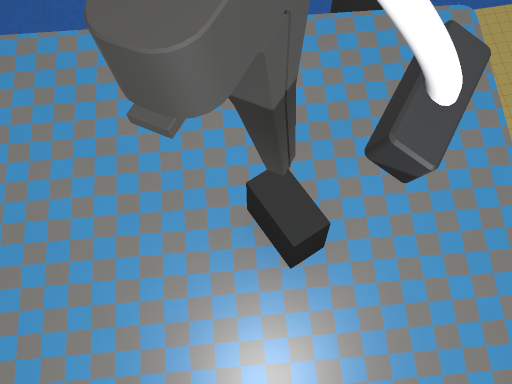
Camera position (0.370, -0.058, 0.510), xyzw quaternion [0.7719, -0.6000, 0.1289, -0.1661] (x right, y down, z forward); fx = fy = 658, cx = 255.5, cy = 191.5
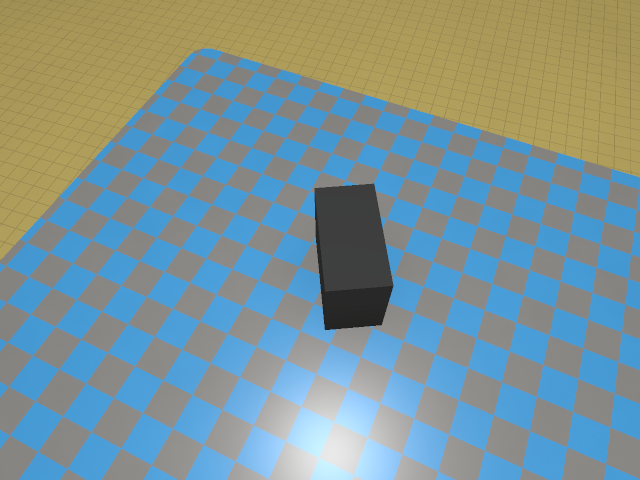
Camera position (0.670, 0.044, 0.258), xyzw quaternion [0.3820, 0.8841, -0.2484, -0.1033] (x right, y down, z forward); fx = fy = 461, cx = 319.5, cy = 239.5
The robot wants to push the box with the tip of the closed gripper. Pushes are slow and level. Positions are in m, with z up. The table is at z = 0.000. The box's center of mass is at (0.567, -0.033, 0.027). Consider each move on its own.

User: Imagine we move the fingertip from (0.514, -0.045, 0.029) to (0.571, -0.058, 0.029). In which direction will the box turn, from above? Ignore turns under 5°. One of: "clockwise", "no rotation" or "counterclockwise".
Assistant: counterclockwise

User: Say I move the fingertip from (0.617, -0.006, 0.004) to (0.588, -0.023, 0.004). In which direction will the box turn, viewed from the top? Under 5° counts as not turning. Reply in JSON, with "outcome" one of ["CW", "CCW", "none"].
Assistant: {"outcome": "none"}

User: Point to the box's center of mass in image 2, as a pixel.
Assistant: (348, 258)
